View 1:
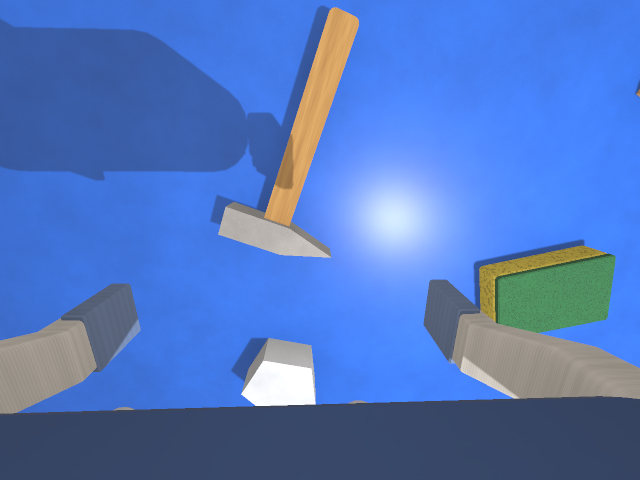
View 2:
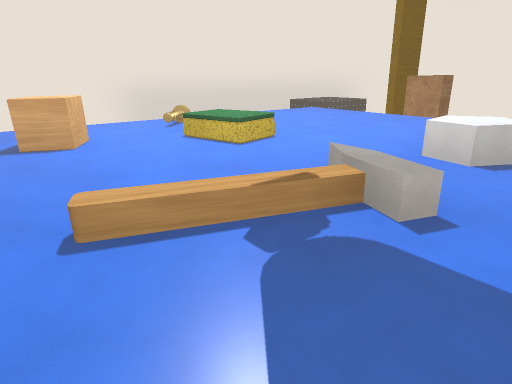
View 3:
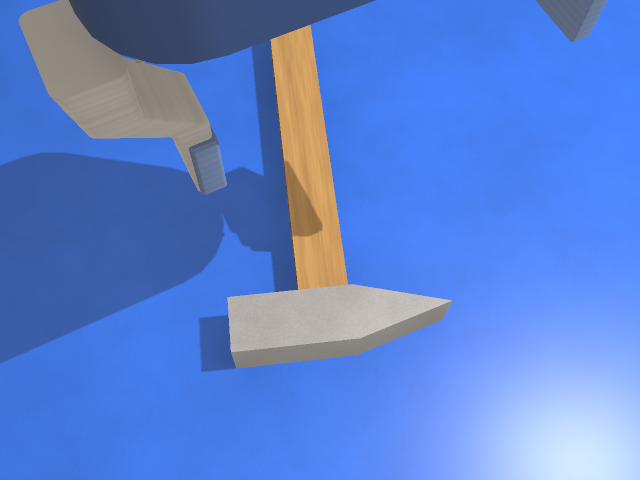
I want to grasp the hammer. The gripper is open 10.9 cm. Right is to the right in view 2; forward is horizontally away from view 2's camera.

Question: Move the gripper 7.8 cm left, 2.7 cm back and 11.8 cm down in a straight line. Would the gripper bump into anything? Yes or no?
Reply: No
